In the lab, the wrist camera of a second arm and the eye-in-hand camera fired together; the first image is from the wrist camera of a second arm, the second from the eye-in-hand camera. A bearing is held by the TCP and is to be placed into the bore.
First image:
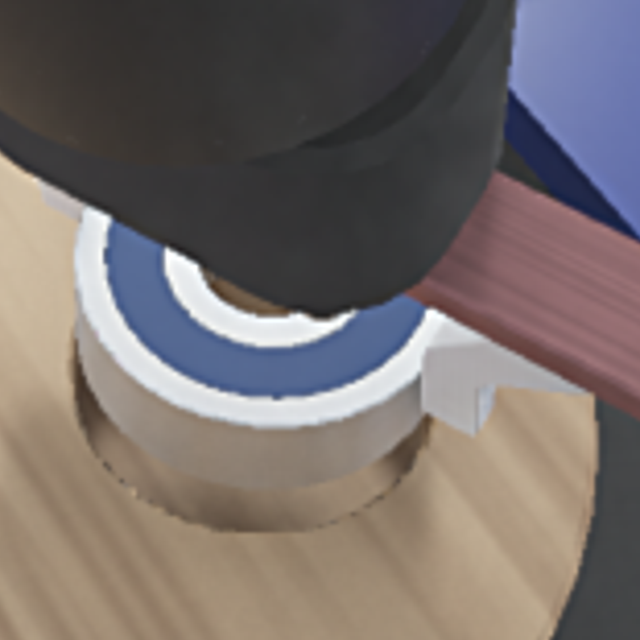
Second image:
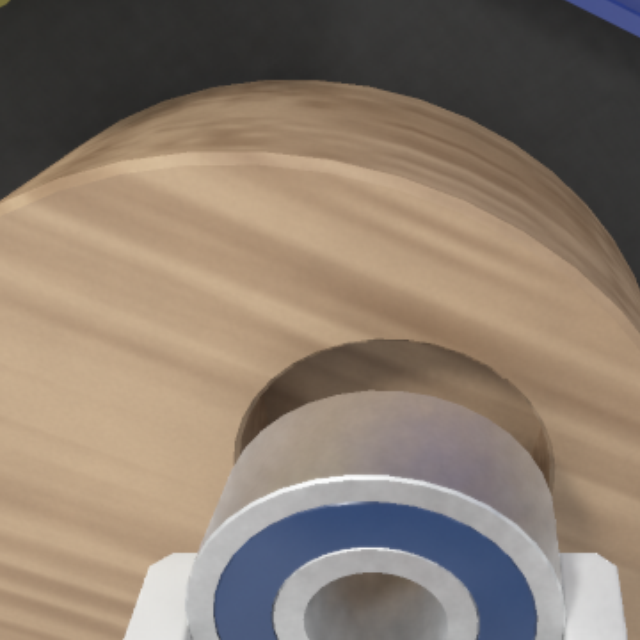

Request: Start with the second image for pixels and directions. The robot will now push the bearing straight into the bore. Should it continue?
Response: Yes. It's lined up and straight, so guide it straight in.
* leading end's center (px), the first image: (262, 325)
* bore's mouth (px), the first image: (255, 365)
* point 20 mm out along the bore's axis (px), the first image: (265, 275)
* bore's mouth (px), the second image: (395, 474)
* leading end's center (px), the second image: (389, 526)
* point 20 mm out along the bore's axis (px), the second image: (378, 593)
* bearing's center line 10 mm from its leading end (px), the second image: (380, 590)
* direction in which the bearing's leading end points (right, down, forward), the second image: [0.00, -0.40, 0.92]
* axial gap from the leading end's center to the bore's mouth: 9.6 mm
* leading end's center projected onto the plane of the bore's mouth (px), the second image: (396, 474)
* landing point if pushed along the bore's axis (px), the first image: (257, 366)
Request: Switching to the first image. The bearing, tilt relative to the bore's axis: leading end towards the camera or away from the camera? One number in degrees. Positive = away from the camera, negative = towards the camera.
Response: 0
